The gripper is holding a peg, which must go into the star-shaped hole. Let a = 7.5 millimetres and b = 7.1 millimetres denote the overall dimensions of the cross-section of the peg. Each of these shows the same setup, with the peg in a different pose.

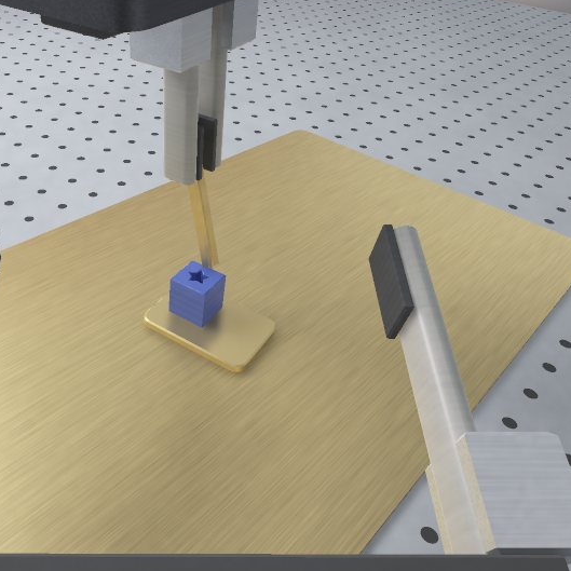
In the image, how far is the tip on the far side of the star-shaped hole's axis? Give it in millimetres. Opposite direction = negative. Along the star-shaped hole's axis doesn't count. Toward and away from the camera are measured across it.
8
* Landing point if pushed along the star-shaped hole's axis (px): (210, 265)

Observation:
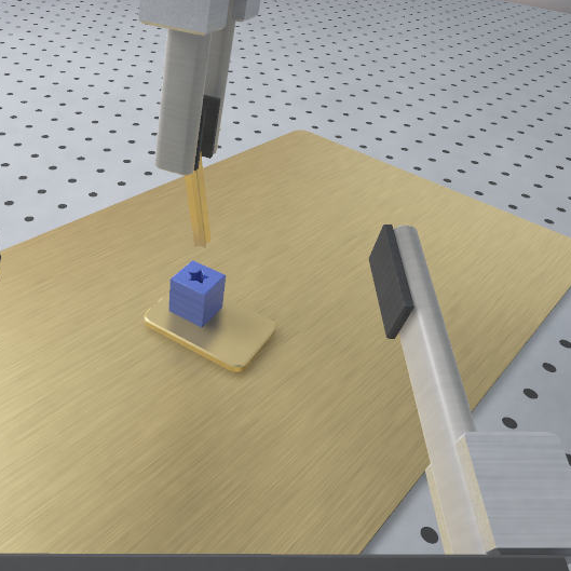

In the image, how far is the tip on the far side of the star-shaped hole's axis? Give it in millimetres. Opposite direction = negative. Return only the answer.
4
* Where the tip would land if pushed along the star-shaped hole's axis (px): (199, 270)

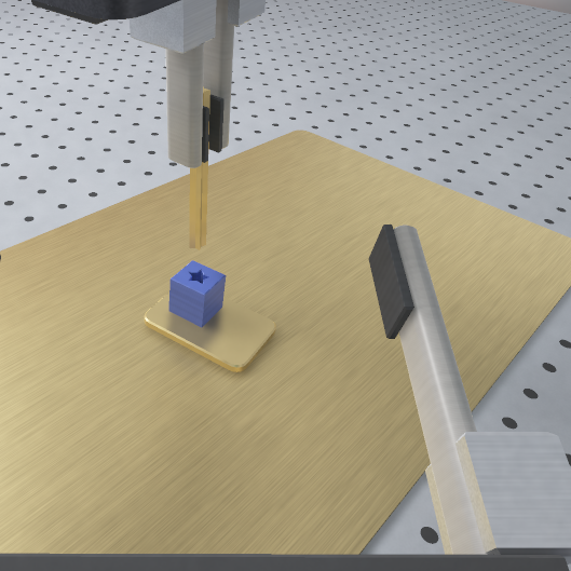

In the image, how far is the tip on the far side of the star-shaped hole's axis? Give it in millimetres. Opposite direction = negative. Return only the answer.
8
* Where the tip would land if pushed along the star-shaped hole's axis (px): (195, 264)

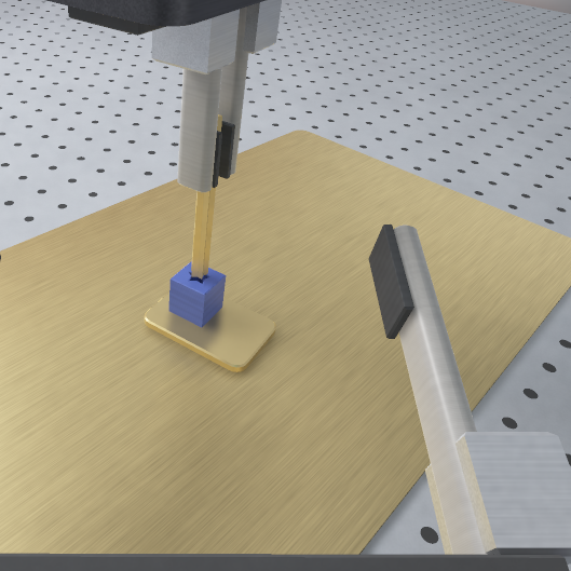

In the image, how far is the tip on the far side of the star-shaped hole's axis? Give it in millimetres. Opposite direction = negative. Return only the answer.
0
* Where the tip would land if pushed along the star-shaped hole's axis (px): (198, 276)

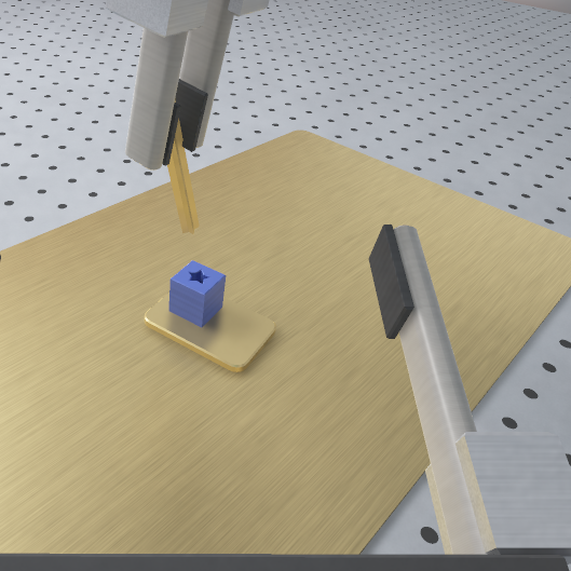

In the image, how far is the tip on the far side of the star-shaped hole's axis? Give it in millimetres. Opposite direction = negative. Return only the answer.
2
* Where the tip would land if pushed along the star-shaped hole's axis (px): (186, 273)

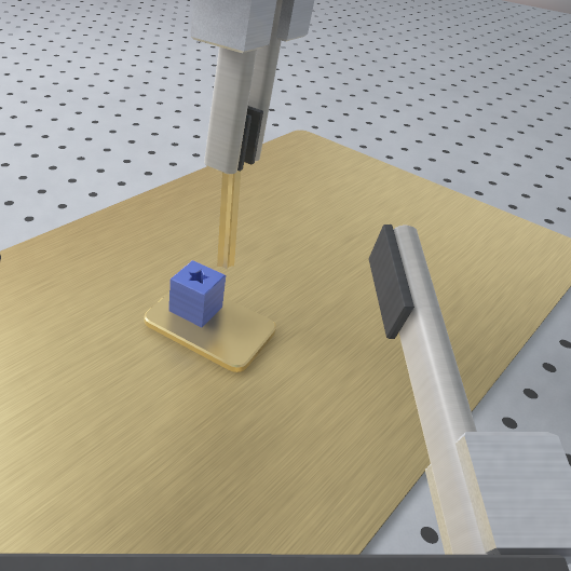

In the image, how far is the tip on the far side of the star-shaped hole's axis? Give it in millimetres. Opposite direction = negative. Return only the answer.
4
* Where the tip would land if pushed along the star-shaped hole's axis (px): (224, 272)

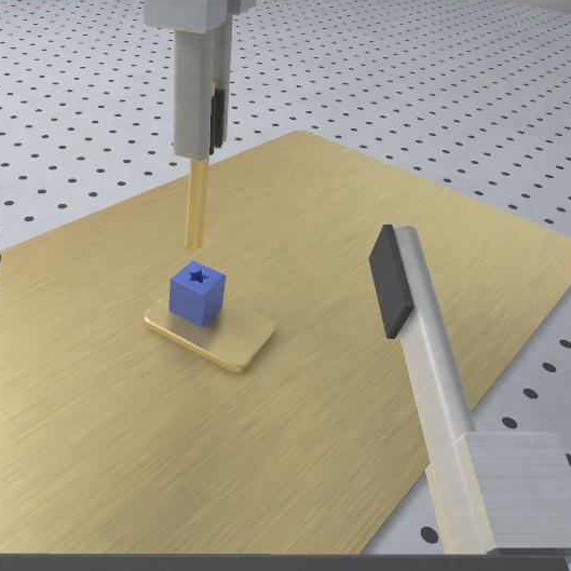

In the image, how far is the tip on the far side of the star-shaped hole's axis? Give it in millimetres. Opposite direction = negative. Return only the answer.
5
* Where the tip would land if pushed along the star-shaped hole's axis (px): (191, 268)

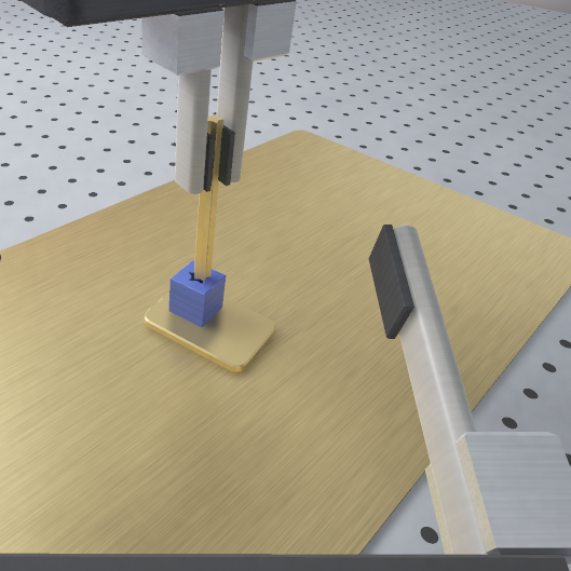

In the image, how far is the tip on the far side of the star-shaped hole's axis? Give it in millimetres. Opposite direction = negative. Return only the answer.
-1
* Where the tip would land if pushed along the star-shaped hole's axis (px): (201, 277)
